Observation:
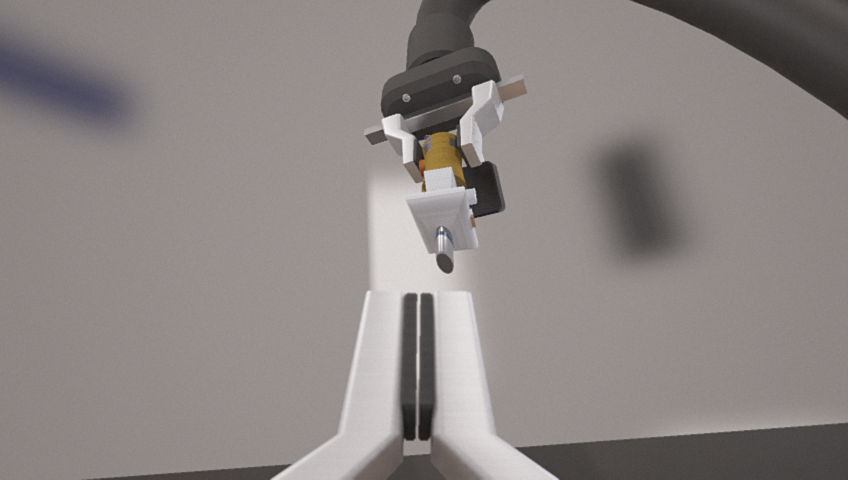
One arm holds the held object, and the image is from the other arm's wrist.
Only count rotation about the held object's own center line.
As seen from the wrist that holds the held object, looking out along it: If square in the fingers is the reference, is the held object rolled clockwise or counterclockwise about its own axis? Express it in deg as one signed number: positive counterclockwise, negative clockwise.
10

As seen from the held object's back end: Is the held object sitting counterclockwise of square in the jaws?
Yes

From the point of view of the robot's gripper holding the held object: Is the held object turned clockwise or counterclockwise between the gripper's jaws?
Counterclockwise

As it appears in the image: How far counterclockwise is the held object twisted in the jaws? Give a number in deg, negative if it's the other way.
-10
